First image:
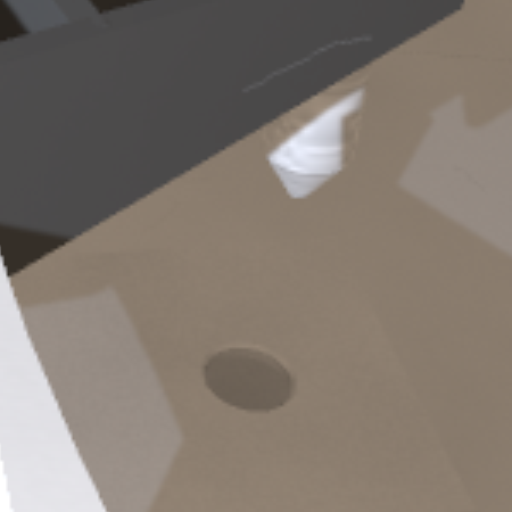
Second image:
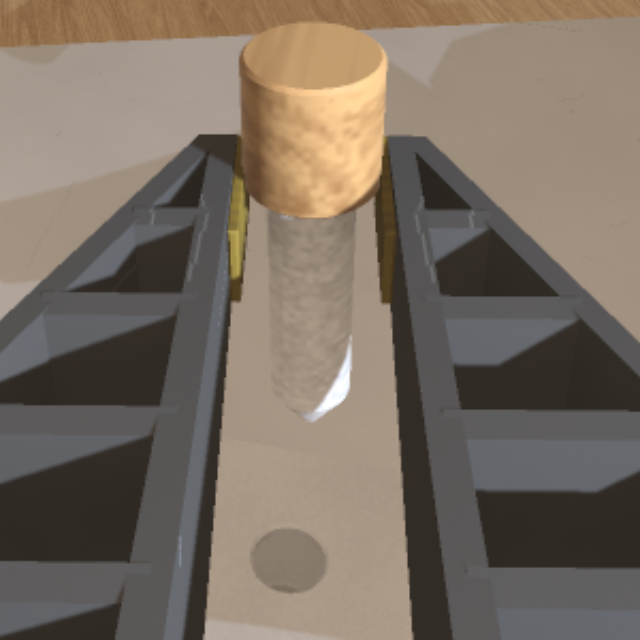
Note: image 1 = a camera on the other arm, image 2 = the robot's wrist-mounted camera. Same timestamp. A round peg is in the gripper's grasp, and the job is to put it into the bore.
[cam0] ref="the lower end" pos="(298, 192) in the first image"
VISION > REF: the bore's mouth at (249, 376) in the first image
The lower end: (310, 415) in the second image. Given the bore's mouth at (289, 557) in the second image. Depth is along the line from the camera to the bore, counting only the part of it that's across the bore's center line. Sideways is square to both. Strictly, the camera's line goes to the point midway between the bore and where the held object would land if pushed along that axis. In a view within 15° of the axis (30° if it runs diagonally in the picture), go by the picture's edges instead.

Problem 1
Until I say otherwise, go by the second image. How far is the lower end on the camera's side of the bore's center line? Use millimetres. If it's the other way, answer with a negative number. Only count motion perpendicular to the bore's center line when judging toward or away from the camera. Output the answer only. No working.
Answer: 0.0
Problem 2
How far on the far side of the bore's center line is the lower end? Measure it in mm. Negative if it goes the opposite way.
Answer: 0.0
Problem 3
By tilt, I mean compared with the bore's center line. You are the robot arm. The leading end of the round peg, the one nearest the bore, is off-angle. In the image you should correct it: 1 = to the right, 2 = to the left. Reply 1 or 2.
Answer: 2
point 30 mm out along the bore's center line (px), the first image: (296, 196)
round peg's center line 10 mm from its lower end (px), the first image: (312, 120)
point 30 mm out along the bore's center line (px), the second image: (309, 418)
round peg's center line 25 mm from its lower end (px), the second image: (311, 272)
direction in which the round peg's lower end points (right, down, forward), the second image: [0.00, 0.84, 0.54]
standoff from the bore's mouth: 30.6 mm
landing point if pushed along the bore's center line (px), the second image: (289, 557)
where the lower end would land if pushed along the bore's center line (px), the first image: (249, 376)
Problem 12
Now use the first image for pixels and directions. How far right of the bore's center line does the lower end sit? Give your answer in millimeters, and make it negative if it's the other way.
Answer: 0.0
